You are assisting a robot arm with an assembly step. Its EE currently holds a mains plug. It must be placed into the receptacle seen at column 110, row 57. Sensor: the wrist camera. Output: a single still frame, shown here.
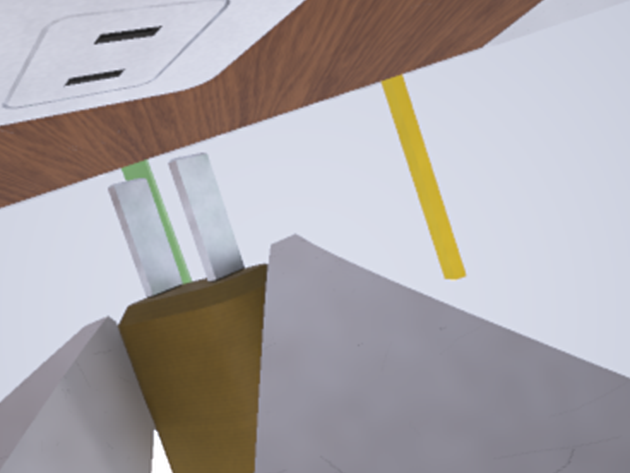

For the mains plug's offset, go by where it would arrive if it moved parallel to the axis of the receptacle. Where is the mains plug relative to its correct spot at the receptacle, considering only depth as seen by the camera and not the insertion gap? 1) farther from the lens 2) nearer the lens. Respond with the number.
1
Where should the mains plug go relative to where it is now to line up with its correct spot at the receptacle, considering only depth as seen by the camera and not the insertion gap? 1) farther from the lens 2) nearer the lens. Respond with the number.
2
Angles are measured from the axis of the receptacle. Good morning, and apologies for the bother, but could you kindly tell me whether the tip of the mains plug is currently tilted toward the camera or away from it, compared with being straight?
Toward
